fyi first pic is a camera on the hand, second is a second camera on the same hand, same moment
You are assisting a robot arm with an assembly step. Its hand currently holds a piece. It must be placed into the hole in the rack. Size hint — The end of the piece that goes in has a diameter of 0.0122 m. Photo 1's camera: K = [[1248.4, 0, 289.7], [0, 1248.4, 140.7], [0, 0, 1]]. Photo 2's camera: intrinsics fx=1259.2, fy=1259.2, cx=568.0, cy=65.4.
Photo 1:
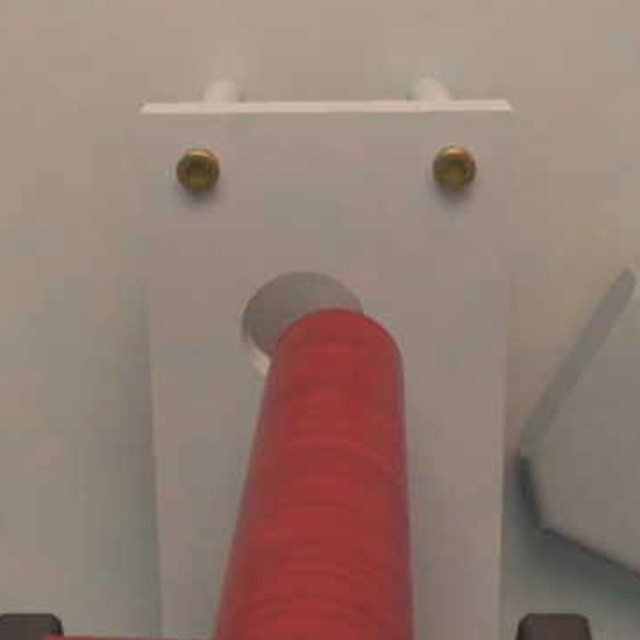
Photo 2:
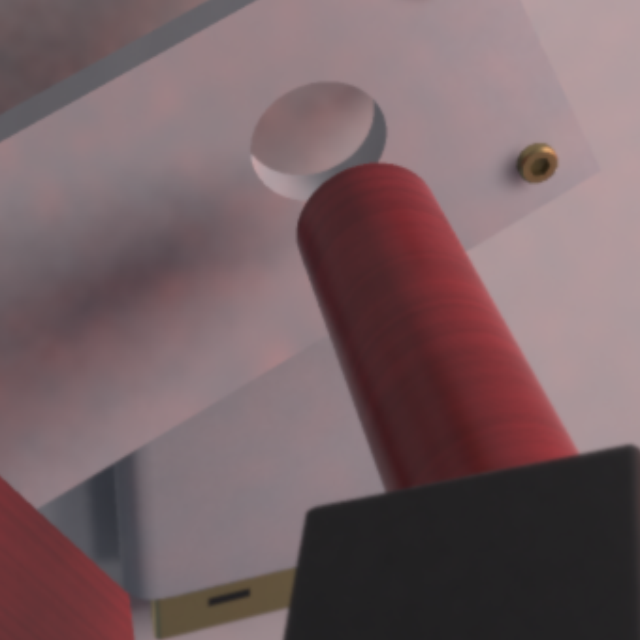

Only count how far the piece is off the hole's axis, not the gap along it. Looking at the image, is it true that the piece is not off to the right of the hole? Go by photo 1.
No
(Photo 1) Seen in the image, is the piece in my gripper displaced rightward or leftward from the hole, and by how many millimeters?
Rightward, 3.1 mm
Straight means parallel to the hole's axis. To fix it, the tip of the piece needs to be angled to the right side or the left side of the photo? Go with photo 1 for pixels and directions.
It needs to be angled to the left side.
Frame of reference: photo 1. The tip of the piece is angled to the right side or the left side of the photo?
It is angled to the right side.
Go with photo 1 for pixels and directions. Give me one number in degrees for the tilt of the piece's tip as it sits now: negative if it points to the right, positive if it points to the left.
-3°
